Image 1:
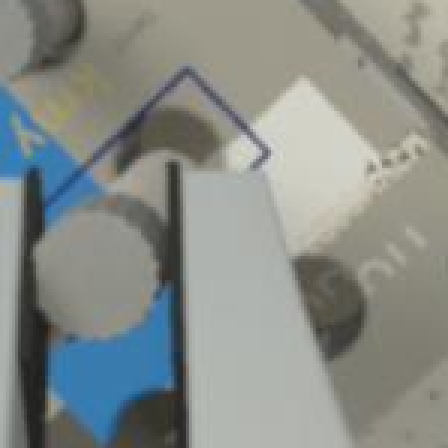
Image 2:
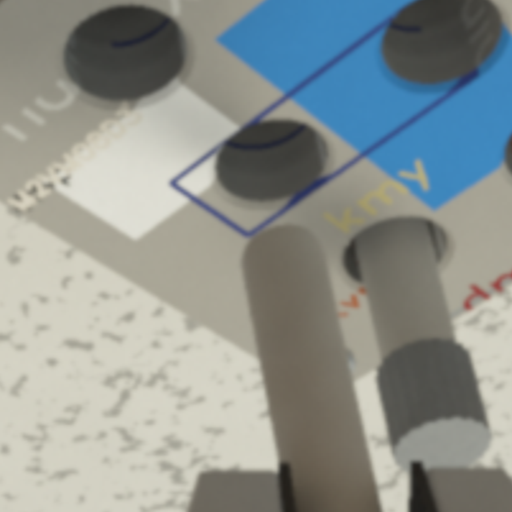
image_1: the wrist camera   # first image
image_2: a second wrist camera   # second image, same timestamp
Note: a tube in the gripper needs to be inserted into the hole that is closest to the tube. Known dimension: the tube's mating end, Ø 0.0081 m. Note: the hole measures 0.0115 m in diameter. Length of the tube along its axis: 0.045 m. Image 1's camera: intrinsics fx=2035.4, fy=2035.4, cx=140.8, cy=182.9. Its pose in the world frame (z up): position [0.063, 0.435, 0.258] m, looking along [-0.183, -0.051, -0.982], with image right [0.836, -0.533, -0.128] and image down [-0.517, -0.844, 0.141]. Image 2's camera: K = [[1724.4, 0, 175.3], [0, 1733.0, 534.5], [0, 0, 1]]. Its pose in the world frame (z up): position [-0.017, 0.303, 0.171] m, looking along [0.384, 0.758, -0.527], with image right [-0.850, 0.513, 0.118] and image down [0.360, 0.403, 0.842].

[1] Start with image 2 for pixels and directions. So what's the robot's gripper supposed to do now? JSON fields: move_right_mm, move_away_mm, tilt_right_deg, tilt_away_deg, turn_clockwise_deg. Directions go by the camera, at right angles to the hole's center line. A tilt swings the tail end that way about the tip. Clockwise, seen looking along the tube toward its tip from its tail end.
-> {"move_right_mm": 0.8, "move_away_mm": 1.1, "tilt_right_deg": 0, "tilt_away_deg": 0, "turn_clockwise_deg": 0}
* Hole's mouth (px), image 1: (170, 165)
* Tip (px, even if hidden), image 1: (166, 190)
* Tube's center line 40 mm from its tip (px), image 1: (104, 263)
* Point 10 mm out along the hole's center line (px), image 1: (158, 178)
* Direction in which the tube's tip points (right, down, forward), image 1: [0.14, -0.14, 0.98]
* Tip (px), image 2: (280, 250)
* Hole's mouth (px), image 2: (272, 165)
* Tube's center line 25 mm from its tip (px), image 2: (325, 464)
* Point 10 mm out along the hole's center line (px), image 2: (287, 241)
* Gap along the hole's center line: 11.9 mm
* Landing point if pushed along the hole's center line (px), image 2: (263, 160)
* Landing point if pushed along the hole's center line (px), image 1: (179, 173)
